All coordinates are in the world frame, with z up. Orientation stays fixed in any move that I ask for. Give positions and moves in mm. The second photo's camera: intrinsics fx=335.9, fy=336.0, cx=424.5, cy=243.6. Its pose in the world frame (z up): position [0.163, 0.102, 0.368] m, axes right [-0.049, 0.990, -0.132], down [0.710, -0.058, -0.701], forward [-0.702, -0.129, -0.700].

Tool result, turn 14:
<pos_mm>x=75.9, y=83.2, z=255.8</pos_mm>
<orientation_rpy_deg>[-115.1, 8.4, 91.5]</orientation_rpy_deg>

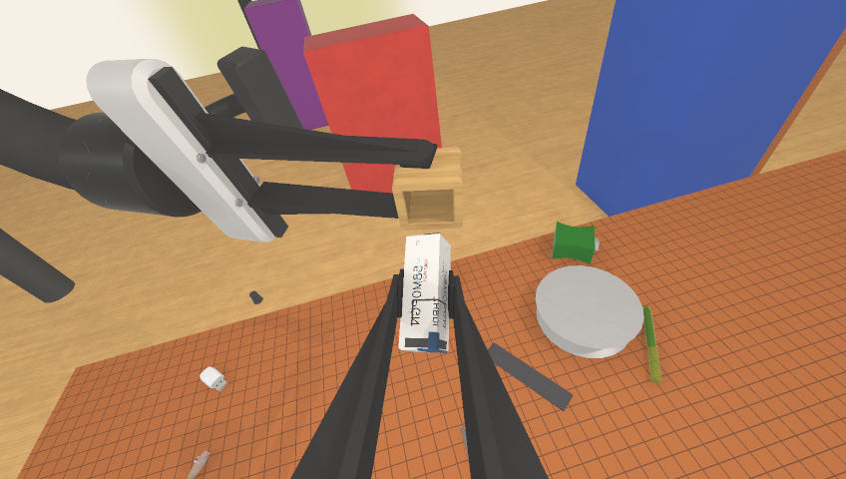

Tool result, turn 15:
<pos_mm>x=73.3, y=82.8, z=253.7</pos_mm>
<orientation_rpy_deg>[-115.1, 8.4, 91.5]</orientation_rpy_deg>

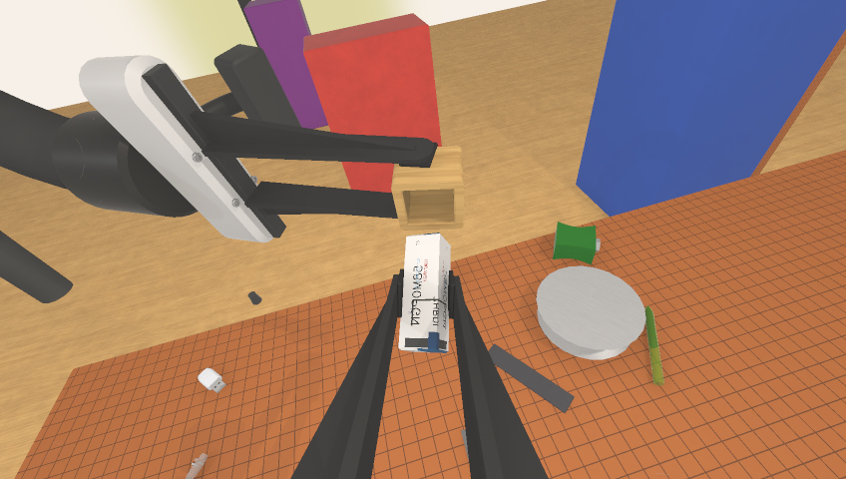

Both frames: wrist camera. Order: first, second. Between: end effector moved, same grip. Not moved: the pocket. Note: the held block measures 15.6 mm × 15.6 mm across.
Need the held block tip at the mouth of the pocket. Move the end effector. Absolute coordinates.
x=62.9, y=83.8, z=263.4
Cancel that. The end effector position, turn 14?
x=75.9, y=83.2, z=255.8
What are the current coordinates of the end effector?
x=73.3, y=82.8, z=253.7
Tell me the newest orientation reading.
[-115.1, 8.4, 91.5]
